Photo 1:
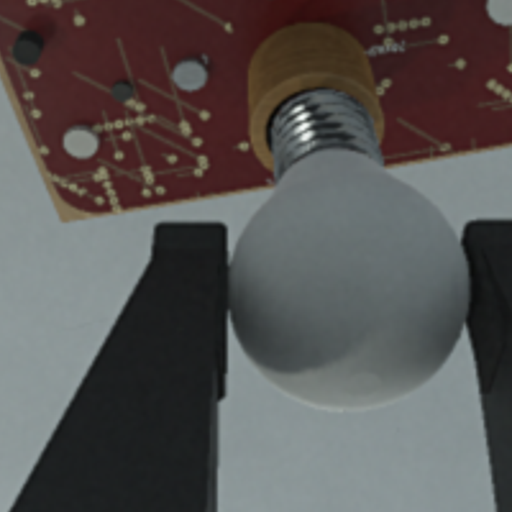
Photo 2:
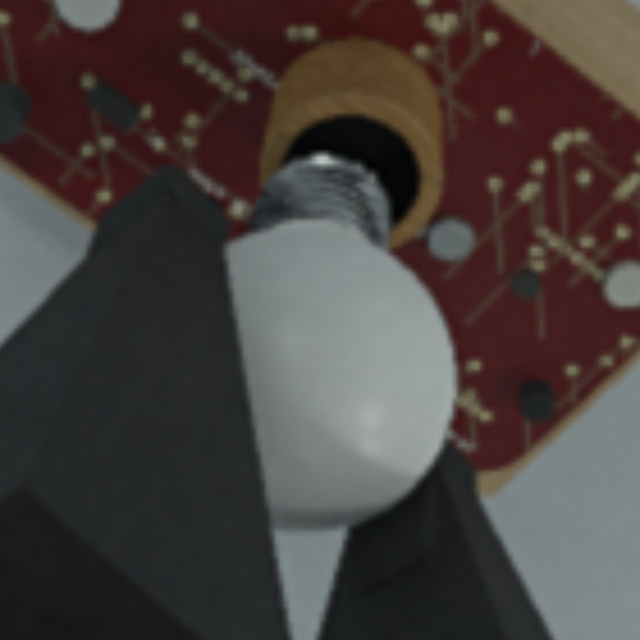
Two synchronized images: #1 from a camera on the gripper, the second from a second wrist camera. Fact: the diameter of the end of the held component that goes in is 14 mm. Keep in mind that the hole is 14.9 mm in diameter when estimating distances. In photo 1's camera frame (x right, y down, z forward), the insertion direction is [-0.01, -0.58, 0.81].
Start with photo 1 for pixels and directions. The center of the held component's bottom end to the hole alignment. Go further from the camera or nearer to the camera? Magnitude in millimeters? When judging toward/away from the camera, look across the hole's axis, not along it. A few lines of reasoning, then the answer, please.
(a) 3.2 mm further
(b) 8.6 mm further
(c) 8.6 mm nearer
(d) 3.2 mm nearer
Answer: Photo 1: leading end at x=322, y=130, hole at x=317, y=132
Photo 2: leading end at x=323, y=214, hole at x=350, y=178
Let g be the gap along the axis, d the offset away from photo 1's camera, and s the offset to the right in photo 1
s ≈ 0.7 mm
In photo 1 it looks -0.2 mm out along the axis: 0.58 g + 0.82 d = -0.2
In photo 2 it looks 3.9 mm out along the axis: 0.46 g - 0.72 d - 0.52 s = 3.9
Solving: g = 4.2 mm, d = -3.2 mm
Answer: a
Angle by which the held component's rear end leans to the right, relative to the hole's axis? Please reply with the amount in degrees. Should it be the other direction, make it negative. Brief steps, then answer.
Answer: Leading end at x=322, y=130
30 mm back along its center line: x=348, y=290
If it were straight, that would be at x=345, y=290
The difference has a component of 2.8 px to the right
At about 9.33 px/mm, that's 2.8 / 9.33 = 0.3 mm
Its rear end leans asin(0.3 / 30) = 1° that way, so its leading end points to the left
Answer: 1
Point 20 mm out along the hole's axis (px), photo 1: x=330, y=226
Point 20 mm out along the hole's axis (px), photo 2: x=341, y=277
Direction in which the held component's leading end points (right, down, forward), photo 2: [0.01, -0.42, 0.91]
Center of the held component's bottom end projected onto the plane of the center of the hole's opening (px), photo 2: x=325, y=195
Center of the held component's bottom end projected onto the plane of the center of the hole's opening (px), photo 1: x=319, y=112
